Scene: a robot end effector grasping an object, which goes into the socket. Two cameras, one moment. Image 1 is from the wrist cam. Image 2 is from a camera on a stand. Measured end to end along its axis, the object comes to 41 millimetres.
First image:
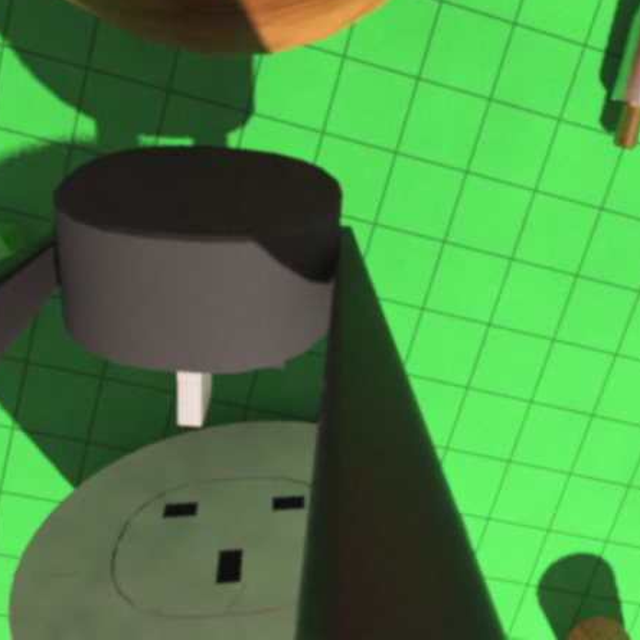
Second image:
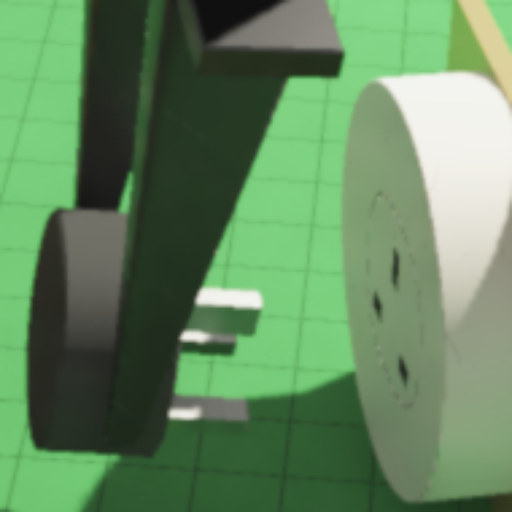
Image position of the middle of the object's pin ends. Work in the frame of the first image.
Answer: (204, 387)

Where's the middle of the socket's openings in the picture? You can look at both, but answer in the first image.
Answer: (232, 537)

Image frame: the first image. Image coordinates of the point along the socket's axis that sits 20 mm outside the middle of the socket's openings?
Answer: (228, 444)

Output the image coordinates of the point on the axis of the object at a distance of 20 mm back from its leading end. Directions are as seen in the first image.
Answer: (204, 293)

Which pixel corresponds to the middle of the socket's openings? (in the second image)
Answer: (393, 299)

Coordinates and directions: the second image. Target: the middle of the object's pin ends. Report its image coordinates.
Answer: (250, 342)

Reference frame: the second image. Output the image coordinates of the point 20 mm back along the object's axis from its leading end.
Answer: (150, 336)

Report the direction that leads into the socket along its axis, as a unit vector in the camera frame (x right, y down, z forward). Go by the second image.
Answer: [0.97, -0.07, 0.24]

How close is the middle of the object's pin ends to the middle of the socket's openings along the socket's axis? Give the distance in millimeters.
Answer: 30 mm

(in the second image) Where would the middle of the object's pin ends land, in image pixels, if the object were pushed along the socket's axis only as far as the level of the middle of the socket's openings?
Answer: (397, 328)

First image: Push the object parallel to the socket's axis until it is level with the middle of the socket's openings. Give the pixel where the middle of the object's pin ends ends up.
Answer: (211, 525)

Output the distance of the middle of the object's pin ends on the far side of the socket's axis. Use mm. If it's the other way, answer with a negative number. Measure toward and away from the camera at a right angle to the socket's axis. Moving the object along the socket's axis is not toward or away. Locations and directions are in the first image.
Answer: 5

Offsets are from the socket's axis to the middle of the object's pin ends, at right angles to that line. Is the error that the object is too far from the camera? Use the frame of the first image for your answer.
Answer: Yes

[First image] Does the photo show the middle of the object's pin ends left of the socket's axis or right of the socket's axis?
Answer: Left

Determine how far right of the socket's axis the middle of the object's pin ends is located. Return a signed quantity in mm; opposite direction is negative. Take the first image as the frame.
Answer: -4

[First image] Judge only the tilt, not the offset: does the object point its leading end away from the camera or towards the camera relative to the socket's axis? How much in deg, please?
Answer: 9.0° away

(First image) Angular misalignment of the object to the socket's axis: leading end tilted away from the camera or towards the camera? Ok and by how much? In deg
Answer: 9.0° away

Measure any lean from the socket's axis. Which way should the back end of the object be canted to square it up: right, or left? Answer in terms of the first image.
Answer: It should be canted left.

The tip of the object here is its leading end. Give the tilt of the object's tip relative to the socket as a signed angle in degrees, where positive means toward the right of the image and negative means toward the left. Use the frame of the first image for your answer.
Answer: -2.8°

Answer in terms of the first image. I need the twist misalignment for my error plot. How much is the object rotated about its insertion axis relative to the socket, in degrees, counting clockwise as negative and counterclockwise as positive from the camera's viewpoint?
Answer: -7.0°

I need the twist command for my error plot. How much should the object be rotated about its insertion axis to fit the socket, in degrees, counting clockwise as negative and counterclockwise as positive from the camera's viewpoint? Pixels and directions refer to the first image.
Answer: 7.0°

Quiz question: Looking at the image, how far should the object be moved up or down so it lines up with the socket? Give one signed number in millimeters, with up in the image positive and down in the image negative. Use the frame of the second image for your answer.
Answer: +6 mm

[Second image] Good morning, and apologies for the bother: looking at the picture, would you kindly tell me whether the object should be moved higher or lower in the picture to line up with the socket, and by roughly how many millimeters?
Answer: Higher, by 6 mm
